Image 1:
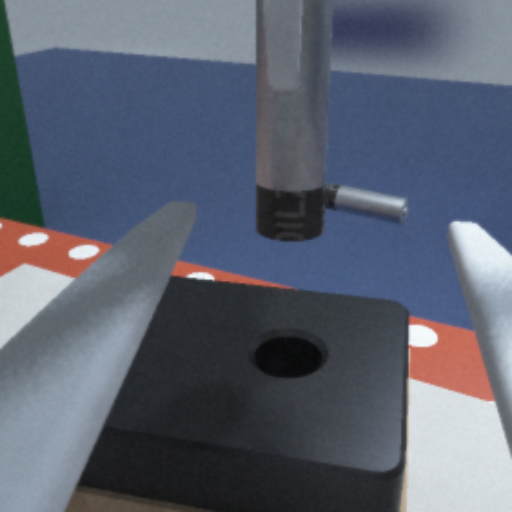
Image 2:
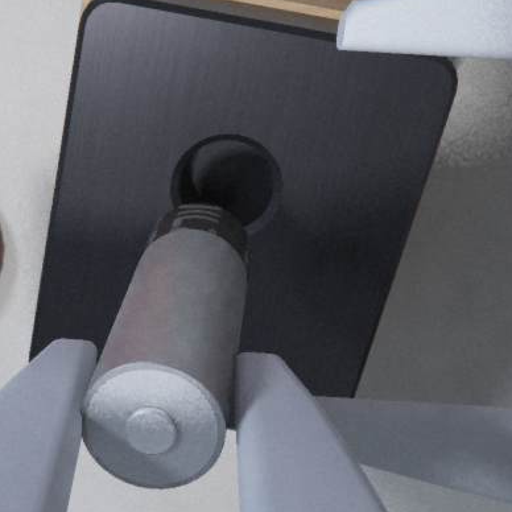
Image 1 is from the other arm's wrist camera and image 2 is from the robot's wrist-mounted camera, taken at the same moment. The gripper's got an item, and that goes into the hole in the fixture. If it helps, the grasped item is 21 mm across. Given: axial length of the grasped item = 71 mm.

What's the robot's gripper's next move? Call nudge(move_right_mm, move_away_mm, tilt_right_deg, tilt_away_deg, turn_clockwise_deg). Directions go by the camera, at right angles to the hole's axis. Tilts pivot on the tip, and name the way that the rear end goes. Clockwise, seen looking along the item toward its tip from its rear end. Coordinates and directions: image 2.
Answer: nudge(6.2, 0.6, 5, 1, 0)
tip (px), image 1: (289, 230)
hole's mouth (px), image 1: (288, 351)
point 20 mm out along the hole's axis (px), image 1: (288, 299)
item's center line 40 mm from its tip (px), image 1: (292, 99)
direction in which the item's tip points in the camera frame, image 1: [-0.01, 0.94, 0.33]
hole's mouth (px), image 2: (226, 189)
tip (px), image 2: (199, 252)
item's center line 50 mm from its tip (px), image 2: (168, 364)
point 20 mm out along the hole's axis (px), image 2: (227, 217)
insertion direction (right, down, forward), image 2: [0.11, -0.46, 0.88]
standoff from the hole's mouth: 41.4 mm
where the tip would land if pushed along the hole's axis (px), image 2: (199, 187)
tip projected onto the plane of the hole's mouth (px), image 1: (288, 340)
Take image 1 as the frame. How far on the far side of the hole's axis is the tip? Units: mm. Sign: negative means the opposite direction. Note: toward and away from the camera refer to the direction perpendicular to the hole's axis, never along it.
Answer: 6.2
